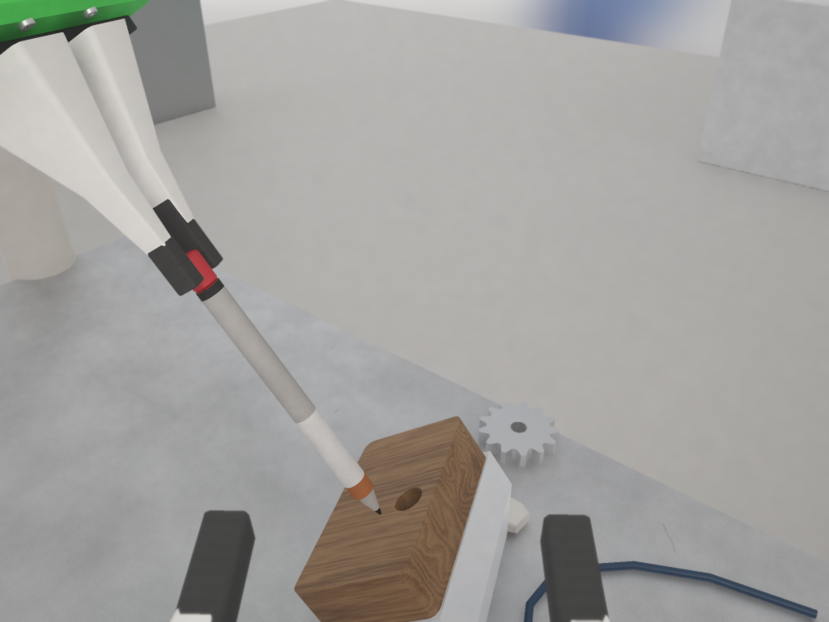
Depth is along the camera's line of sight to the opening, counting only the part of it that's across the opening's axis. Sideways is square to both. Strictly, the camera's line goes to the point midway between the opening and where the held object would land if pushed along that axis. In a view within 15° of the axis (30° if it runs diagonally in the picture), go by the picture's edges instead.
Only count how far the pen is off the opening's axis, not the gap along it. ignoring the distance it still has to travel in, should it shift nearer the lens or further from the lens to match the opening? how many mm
further from the lens, 7.0 mm
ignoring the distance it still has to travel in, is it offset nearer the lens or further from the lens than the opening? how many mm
nearer the lens, 7.0 mm
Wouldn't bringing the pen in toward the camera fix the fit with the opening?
No
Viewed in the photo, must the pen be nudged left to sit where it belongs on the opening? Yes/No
No
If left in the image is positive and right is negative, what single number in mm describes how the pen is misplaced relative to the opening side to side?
+13.0 mm
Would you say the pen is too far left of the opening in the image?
Yes
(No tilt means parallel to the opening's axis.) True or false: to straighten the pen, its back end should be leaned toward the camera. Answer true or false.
false
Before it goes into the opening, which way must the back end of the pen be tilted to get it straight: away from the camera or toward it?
The back end must be tilted 2° away from the camera.
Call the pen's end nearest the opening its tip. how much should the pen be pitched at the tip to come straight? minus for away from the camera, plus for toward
+2°
